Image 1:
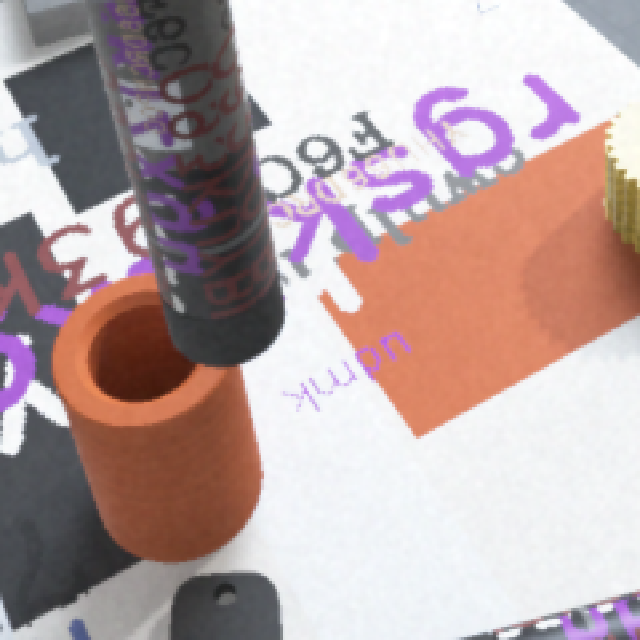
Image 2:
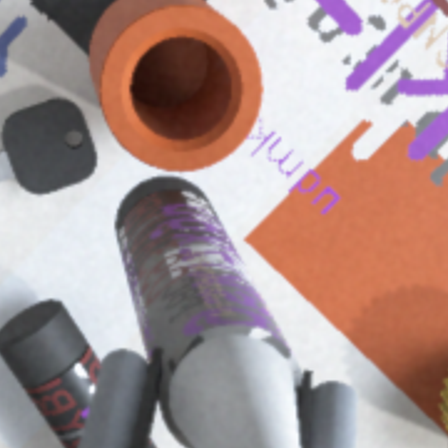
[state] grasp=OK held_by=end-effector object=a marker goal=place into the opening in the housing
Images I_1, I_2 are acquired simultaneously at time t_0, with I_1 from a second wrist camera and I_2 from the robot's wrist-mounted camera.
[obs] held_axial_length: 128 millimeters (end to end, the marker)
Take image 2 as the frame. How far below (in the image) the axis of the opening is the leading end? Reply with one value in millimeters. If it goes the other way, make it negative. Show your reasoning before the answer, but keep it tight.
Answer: Leading end at (164, 223), opening at (182, 90)
Gap along the axis ≈ 20.2 mm
Pushed straight in, it lands at (154, 197)
Its miss has a component of 106.0 px down in the image
Scale that way ≈ 5.1 px/mm
Offset = 106.0 / 5.1 = 20.8 mm
So: 20.8
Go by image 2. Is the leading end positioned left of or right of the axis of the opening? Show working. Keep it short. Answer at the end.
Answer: Leading end at (164, 223), opening at (182, 90)
Gap along the axis ≈ 20.2 mm
Pushed straight in, it lands at (154, 197)
Its miss has a component of 29.7 px left
Scale that way ≈ 5.09 px/mm
Offset = 29.7 / 5.09 = 5.8 mm
So: Left
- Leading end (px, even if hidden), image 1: (228, 320)
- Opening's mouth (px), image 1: (142, 345)
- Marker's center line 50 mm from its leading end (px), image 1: (176, 87)
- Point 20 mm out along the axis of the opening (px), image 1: (120, 270)
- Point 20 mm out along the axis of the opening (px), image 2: (194, 109)
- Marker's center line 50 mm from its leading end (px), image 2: (198, 309)
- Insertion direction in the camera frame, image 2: [-0.15, -0.38, 0.91]
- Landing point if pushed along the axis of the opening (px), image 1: (245, 398)
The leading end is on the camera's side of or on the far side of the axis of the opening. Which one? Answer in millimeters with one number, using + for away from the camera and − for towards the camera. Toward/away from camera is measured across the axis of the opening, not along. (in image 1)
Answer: -15.9
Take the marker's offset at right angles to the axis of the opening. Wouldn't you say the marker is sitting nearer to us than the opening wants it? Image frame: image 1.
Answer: Yes
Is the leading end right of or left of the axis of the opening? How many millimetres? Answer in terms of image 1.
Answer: Right, 14.6 mm
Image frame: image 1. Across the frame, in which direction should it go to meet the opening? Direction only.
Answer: left
